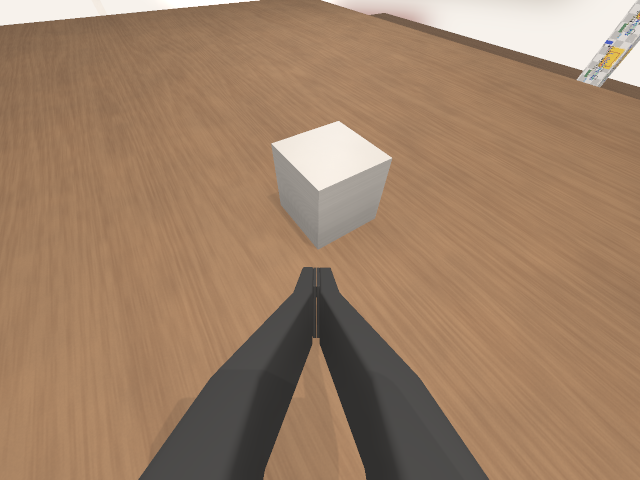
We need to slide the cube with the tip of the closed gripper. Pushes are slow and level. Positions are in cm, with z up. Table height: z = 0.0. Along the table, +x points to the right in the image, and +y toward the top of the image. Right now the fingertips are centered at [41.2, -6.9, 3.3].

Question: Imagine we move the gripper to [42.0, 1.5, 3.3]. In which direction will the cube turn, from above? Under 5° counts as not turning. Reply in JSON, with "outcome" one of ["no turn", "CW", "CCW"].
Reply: {"outcome": "CW"}
